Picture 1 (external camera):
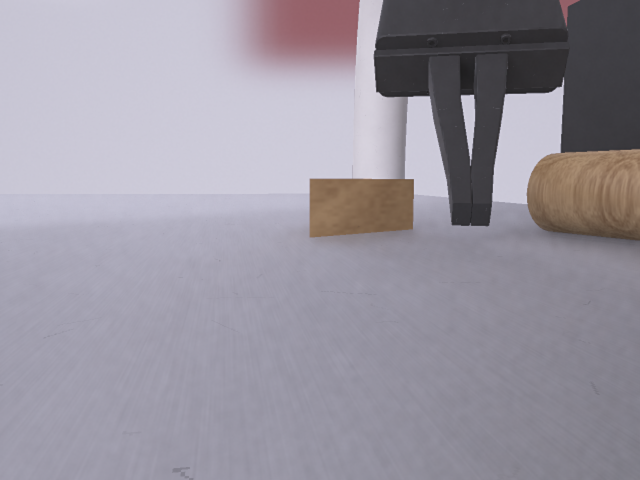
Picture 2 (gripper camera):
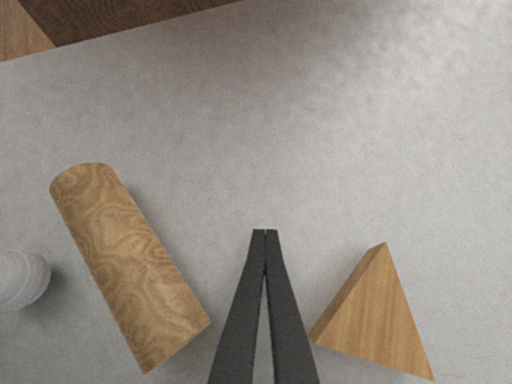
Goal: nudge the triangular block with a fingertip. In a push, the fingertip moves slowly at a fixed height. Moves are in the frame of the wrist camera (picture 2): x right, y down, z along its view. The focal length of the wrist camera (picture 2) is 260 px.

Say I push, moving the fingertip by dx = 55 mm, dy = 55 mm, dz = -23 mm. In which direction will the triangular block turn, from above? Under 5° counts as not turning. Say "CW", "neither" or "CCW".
CCW
